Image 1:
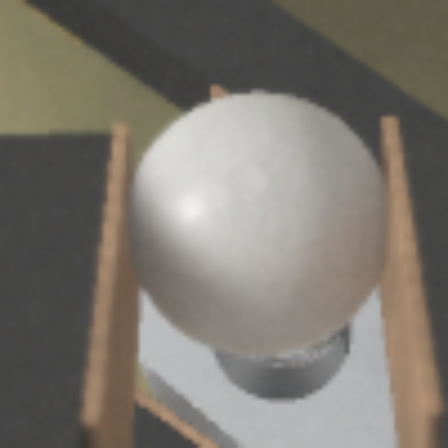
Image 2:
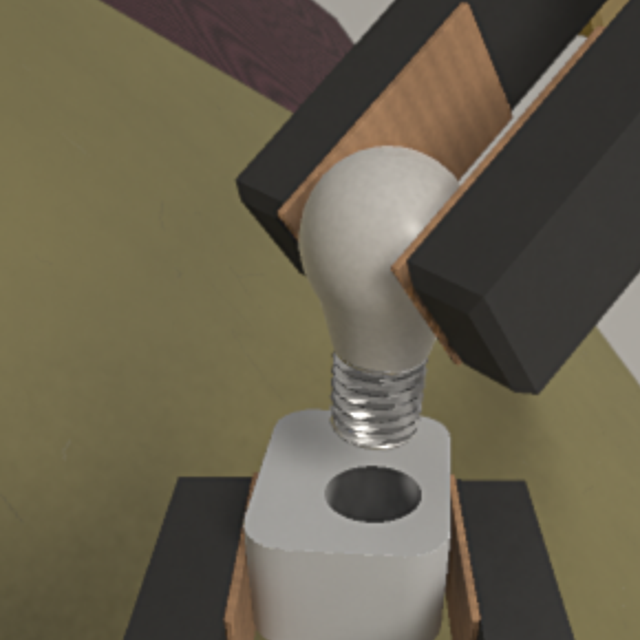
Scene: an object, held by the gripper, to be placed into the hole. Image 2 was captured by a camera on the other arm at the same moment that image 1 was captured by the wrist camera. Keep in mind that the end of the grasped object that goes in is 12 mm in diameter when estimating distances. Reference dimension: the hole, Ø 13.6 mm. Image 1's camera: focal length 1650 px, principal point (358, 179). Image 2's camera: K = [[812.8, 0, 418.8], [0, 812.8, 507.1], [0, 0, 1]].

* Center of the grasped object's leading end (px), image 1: (284, 305)
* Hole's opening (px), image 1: (281, 331)
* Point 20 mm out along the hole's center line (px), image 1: (282, 277)
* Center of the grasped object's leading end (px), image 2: (374, 425)
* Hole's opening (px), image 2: (373, 493)
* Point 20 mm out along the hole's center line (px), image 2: (376, 363)
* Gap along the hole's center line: 10.8 mm
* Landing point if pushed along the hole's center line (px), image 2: (373, 491)
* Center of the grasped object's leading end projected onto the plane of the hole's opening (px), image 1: (283, 333)
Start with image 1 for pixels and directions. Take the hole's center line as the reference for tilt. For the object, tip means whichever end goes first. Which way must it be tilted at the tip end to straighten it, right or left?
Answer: left
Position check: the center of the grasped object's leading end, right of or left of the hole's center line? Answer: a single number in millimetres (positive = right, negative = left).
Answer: 0.3
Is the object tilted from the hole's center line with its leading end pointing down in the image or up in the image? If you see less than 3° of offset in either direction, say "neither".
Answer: neither
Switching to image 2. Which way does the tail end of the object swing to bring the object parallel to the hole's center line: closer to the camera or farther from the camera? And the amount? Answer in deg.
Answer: Farther, 4°
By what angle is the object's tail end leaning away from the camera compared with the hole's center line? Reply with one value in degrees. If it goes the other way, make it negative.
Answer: -4
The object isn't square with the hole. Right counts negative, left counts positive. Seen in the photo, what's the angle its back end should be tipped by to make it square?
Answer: 3°
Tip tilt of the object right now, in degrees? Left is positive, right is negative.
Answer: +3°
